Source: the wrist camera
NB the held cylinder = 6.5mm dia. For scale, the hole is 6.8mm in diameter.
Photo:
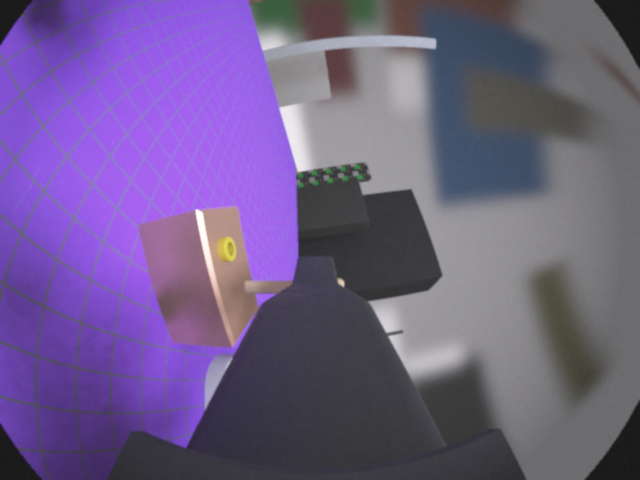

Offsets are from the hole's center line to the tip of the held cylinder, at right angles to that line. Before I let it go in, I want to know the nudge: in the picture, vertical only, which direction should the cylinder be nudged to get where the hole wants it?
Up

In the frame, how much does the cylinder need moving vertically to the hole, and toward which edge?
19 mm, toward the top edge

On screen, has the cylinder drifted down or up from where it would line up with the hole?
Down

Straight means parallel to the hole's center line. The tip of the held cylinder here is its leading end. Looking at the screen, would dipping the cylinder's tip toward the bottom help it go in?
Yes

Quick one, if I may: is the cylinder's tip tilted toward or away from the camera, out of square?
Toward

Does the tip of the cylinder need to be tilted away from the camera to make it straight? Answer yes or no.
yes

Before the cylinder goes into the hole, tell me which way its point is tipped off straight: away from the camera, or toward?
Toward
